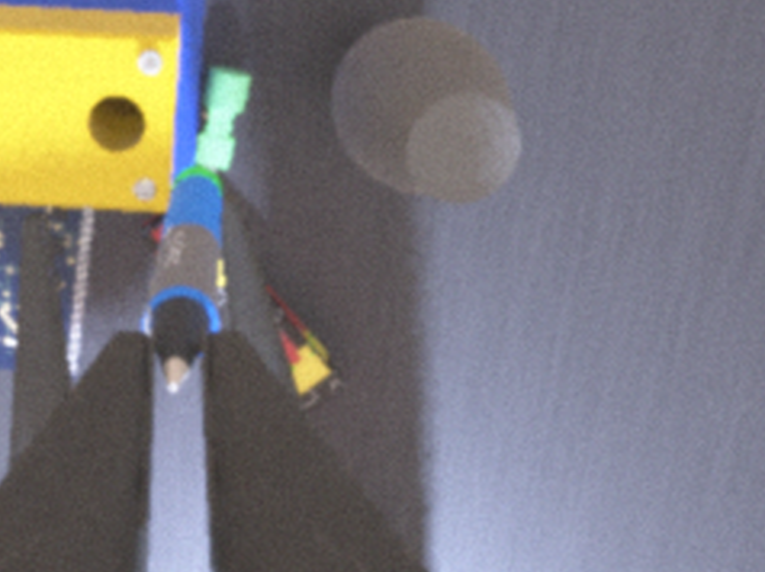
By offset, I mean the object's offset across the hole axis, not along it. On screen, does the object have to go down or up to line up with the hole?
Up
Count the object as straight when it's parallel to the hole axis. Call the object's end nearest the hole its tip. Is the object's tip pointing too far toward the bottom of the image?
Yes
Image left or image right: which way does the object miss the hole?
Image right
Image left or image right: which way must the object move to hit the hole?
Image left
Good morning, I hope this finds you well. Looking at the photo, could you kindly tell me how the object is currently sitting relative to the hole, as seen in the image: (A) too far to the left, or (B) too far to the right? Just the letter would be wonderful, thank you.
B
